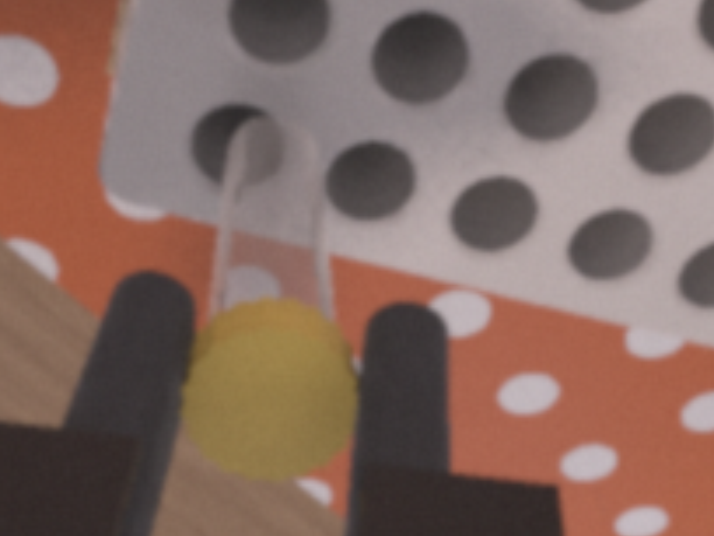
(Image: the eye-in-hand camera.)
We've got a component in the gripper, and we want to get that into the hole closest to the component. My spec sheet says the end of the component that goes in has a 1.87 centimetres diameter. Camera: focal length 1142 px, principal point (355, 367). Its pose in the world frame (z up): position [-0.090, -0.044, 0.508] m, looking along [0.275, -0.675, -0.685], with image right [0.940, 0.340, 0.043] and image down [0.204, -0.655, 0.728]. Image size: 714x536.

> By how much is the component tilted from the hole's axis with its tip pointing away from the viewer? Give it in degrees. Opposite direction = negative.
11
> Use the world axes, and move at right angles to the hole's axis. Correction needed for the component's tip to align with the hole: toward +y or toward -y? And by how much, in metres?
0.0052 m -y
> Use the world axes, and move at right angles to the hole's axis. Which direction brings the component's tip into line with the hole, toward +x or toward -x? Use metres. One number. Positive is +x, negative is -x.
-0.0058
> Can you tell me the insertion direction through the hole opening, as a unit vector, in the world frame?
[0.00, -0.12, -0.99]
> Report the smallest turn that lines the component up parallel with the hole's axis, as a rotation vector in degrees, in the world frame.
[10, 5, -1]
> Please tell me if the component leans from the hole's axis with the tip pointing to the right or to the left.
Right
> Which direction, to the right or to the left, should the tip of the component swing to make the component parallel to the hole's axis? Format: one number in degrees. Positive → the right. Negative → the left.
-2
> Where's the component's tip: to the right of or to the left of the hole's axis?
Right
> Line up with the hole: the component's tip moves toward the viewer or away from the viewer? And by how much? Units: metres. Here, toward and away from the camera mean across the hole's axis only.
0.0032 m away
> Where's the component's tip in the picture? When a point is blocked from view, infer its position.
(273, 158)
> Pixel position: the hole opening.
(238, 150)
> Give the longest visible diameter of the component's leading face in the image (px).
82
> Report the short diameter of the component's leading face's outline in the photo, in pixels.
78
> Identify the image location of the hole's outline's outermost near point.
(236, 106)
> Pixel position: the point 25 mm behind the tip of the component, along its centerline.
(272, 202)
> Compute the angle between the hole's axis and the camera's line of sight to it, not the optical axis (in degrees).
29
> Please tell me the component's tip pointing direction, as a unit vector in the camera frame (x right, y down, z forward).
[-0.06, -0.49, 0.87]
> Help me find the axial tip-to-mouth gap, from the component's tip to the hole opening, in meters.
0.0092
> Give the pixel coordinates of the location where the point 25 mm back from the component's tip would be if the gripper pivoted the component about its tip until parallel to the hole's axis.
(276, 225)
